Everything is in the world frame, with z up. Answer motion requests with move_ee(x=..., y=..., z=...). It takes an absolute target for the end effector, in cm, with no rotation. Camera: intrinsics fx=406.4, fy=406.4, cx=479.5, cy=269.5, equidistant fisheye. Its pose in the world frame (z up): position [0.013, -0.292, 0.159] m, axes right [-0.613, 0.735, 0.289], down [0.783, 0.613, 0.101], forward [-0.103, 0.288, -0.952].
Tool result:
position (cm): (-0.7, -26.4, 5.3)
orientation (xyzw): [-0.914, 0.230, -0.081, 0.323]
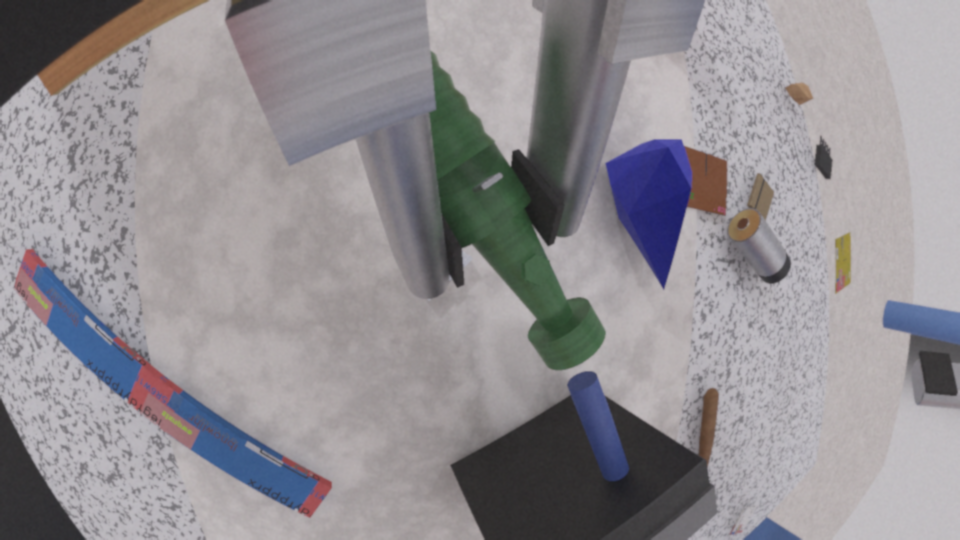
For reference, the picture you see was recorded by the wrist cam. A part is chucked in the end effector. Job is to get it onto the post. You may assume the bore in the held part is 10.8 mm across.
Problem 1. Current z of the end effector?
5.3 cm
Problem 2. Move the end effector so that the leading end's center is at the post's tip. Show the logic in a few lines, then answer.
Now at (-0.7, -26.4, 5.3)
Move by (0.7, 1.1, -0.2)
x: -0.7 + 0.7 = 0.0
y: -26.4 + 1.1 = -25.3
z: 5.3 - 0.2 = 5.1
=> move_ee(x=0.0, y=-25.3, z=5.1)
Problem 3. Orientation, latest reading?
[-0.914, 0.230, -0.081, 0.323]
